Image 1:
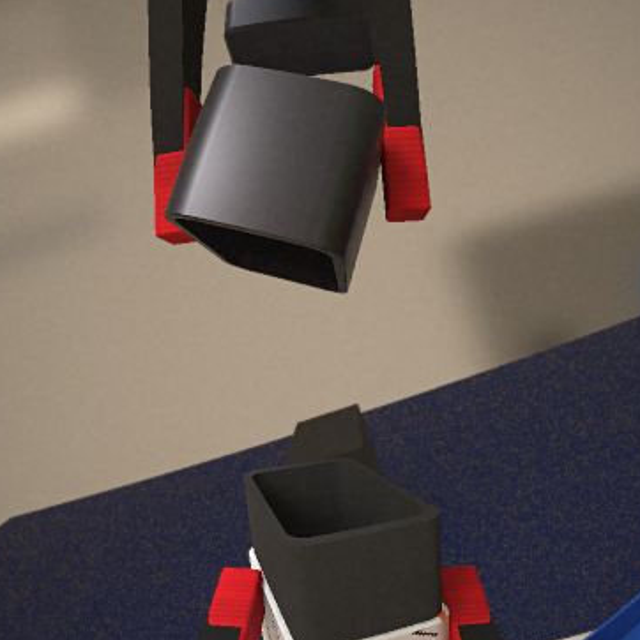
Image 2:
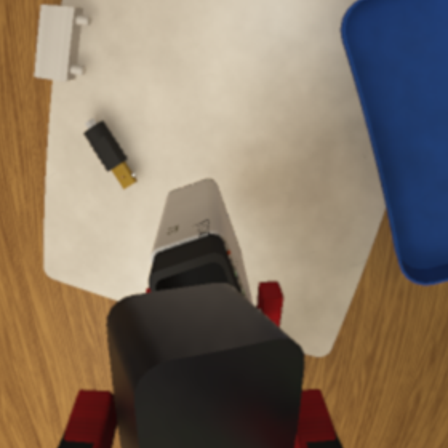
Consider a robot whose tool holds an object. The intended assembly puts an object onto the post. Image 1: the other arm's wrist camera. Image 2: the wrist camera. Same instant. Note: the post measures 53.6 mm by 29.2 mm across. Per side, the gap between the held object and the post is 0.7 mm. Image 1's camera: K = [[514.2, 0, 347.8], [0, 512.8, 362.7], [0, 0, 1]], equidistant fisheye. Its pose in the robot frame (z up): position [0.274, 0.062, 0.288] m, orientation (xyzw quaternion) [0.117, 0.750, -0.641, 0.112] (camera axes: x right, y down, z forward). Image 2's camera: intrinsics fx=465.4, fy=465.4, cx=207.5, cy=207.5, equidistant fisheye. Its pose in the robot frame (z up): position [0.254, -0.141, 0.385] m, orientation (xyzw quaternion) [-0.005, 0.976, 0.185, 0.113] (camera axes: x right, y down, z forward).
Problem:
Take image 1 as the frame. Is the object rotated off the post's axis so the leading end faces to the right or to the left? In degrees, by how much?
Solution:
19.9° left
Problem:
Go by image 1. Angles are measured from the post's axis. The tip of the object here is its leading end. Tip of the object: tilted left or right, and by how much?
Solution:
Left by 19.9°
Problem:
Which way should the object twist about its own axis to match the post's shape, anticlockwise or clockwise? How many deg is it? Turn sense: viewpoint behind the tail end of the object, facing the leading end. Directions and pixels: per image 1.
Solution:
19.9° anticlockwise
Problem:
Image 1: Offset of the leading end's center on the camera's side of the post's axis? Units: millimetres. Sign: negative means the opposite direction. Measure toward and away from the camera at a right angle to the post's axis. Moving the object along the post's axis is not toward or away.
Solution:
-10.2
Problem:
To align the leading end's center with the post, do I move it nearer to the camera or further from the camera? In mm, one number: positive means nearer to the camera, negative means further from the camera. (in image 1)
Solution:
10.2
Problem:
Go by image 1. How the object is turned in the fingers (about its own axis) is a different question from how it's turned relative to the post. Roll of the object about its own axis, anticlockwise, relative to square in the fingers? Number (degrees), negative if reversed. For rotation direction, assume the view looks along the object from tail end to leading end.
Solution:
0.5
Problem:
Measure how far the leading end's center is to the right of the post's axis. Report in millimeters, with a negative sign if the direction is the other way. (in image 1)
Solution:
-7.4
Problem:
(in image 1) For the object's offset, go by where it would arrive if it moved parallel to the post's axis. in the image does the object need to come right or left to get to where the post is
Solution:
right
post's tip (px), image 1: (325, 491)
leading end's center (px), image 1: (270, 261)
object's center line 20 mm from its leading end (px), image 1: (295, 180)
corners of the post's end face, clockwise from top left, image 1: (241, 471), (348, 456), (448, 515), (284, 550)
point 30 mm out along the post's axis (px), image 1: (312, 350)
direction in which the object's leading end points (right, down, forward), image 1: [-0.26, 0.97, 0.01]
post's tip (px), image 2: (208, 325)
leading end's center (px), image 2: (179, 389)
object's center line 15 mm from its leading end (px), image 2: (198, 422)
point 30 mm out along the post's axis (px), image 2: (209, 372)
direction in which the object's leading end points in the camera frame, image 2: [-0.35, -0.21, 0.91]
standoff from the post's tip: 50.6 mm
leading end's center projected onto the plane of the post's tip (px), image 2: (184, 303)
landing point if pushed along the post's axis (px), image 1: (290, 481)
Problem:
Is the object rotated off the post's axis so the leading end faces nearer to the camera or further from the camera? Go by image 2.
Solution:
further
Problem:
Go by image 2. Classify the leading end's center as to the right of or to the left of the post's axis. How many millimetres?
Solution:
8.7 mm left
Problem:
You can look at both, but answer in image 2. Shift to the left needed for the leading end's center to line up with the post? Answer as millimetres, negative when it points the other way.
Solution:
-8.7
